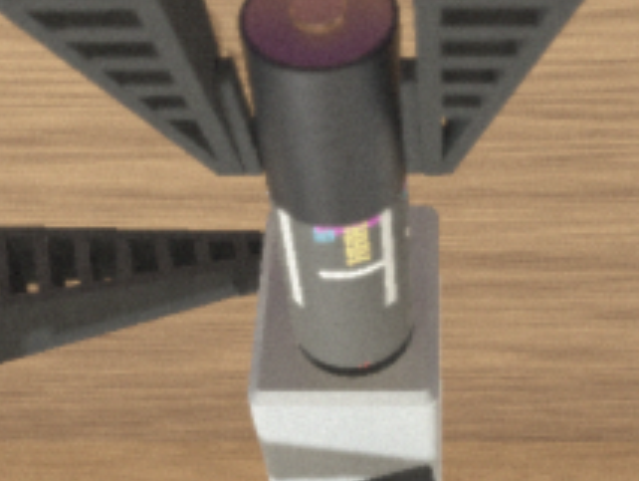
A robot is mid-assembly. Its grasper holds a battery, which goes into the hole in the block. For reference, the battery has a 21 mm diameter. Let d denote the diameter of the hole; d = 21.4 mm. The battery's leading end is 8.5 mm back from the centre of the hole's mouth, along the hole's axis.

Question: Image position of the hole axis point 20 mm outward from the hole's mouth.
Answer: [347, 260]
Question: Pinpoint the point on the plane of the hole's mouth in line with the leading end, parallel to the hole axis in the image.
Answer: [356, 342]
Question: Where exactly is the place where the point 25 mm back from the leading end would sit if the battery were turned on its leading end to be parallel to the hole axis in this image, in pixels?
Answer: [343, 227]
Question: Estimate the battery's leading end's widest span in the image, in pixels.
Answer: 122 px
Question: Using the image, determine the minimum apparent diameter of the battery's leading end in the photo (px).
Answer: 101 px
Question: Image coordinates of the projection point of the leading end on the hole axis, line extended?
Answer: [352, 299]
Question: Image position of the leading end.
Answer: [353, 316]
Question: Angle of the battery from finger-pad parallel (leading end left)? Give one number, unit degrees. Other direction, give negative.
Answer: 0
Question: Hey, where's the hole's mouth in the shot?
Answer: [355, 325]
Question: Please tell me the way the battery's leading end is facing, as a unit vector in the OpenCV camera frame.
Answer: [0.00, 0.62, 0.78]
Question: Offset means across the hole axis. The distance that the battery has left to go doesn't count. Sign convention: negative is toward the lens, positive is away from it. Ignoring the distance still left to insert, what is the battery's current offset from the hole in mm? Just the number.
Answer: -3.6
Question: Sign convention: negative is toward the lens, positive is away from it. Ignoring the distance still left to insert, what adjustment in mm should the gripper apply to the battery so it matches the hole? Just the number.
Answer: 3.6
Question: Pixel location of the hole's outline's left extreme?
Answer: [295, 333]
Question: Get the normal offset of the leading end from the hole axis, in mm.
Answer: 3.6 mm
